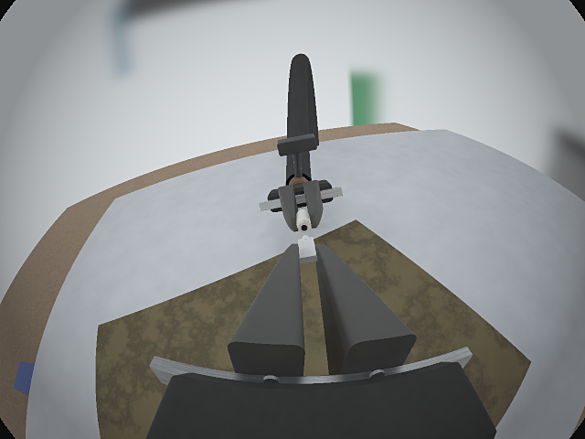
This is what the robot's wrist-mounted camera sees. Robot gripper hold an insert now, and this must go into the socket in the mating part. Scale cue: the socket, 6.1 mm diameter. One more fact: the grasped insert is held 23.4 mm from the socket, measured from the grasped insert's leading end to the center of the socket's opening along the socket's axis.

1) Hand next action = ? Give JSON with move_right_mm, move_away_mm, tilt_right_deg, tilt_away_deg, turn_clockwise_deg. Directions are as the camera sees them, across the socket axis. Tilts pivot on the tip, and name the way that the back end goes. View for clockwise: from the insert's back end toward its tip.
{"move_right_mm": 0.0, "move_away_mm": 0.0, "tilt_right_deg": 0, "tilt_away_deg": 0, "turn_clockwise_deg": 0}
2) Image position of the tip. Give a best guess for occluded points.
(305, 237)
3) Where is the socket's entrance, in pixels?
(304, 227)
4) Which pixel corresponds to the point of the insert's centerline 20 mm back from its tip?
(306, 247)
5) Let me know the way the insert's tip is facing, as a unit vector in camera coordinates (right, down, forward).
[0.01, -0.32, 0.95]
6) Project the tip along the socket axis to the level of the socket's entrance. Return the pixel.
(304, 227)
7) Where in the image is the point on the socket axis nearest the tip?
(305, 237)
